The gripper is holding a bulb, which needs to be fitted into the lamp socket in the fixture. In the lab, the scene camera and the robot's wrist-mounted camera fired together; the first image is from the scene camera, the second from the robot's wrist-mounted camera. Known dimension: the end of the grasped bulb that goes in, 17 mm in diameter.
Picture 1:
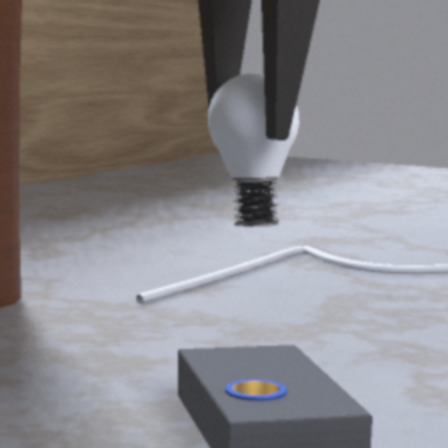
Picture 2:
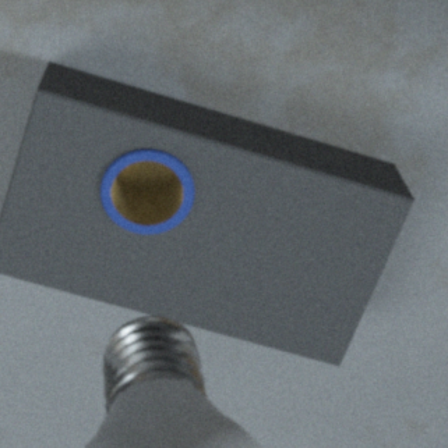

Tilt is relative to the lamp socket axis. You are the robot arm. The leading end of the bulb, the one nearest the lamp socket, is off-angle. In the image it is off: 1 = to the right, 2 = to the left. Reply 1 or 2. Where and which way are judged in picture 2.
2
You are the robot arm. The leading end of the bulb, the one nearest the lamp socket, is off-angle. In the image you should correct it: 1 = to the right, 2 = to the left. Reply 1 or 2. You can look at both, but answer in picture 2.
1
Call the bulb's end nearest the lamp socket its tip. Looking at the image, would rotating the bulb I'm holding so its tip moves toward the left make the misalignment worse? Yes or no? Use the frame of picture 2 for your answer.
Yes
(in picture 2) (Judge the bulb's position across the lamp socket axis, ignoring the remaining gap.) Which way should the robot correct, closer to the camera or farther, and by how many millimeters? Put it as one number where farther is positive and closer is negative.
+0.7 mm
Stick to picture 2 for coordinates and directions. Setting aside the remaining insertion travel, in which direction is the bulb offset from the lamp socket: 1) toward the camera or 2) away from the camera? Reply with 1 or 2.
1
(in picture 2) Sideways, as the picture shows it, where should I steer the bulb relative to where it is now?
Further left
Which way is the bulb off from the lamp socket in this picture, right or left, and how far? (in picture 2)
Right, 2.2 mm
